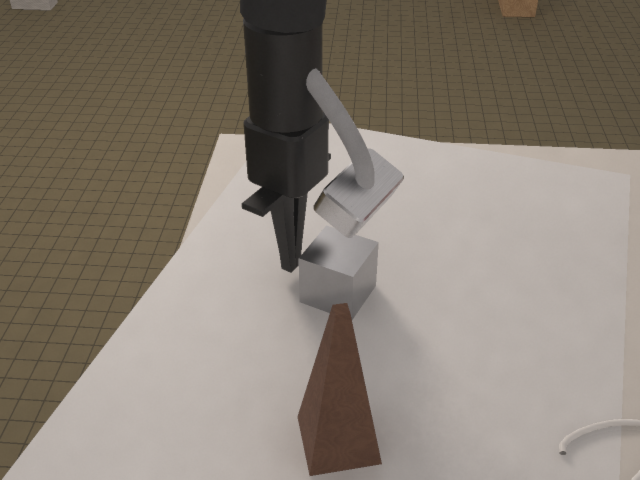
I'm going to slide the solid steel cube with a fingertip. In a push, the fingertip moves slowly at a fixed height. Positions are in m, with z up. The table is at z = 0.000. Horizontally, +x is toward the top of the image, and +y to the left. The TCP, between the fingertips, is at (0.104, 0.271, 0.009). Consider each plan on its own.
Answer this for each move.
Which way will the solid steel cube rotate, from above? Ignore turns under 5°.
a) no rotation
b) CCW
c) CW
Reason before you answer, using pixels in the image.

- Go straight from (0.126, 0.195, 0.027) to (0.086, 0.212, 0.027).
Center of mass: (338, 272)
Path: (377, 233) to (359, 263)
Looking along the push, its line passes 0.013 m left of the center of mass.
Pushing on the left turns it clockwise.
Answer: c

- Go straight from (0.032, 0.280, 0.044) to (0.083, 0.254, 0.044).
Center of mass: (338, 272)
Path: (274, 292) to (309, 250)
Looking along the push, its line passes 0.024 m left of the center of mass.
Pushing on the left turns it clockwise.
Answer: c
